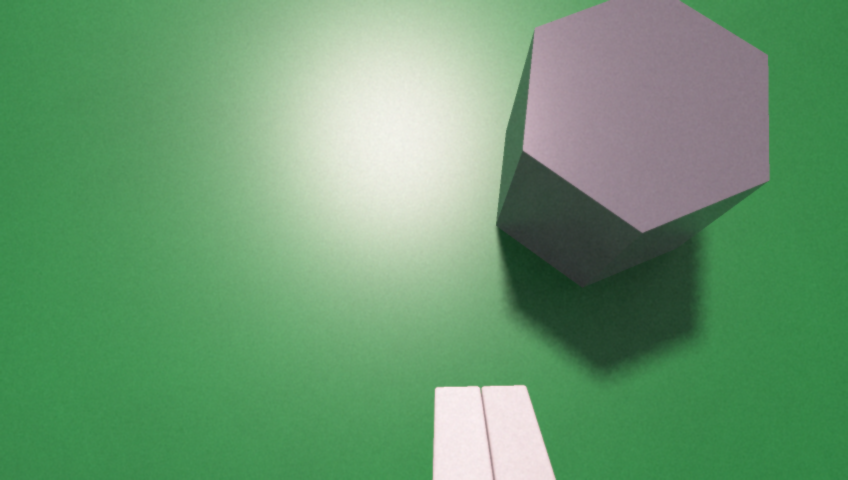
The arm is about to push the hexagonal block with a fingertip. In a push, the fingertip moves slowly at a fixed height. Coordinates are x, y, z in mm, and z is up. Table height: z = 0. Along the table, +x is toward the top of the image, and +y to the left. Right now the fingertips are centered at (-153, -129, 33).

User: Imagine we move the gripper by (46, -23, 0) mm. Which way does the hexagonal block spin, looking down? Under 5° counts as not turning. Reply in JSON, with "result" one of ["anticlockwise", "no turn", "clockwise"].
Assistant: {"result": "no turn"}
